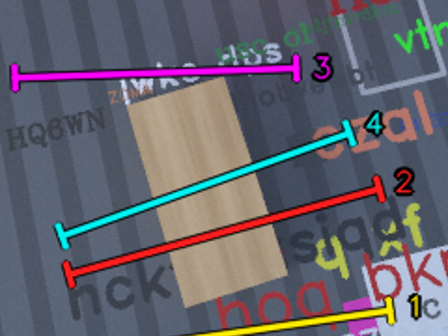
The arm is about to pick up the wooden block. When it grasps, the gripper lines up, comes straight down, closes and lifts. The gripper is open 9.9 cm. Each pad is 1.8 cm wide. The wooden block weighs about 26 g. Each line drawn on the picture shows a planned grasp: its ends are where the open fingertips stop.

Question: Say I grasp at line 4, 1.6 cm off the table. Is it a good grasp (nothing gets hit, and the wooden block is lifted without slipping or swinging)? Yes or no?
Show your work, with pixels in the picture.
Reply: Open fingertips: (61, 236) and (349, 133)
Way in: clear.
The fingers overlap it by 0.4 cm from their tips.
Width at the pads: 3.3 cm
Once gripped, the pads press on it head-on.
Weight: about 26 g
Center of mass: (205, 190), 0.2 cm horizontally from the middle of where it's gripped
The pads can hold that.
Answer: Yes
